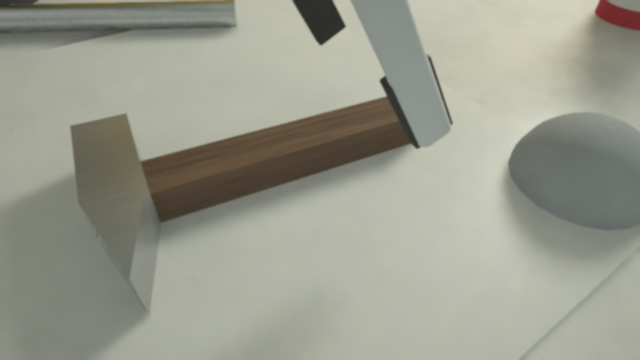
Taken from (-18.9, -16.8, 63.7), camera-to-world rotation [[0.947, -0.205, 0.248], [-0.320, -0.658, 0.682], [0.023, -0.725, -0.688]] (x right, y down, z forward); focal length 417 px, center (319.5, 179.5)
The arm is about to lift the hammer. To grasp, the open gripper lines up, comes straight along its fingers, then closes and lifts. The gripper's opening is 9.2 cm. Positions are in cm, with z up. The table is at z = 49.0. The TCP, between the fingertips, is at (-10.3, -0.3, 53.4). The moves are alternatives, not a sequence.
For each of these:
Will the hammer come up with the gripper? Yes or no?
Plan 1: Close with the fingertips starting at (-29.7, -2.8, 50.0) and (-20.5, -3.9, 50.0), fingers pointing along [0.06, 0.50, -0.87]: Yes
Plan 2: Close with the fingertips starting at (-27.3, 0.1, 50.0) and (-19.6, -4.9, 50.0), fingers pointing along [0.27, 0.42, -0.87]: Yes
